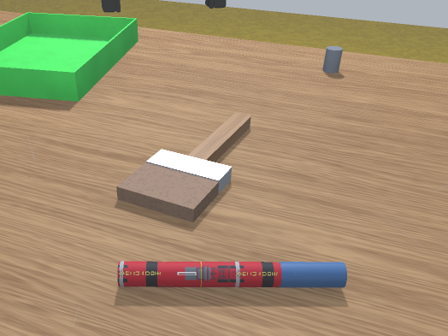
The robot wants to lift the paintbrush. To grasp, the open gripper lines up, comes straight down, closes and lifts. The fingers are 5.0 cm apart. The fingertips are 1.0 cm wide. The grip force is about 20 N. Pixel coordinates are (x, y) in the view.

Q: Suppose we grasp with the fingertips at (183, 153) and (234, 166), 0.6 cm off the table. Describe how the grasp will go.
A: It's held firmly, and lifts cleanly.
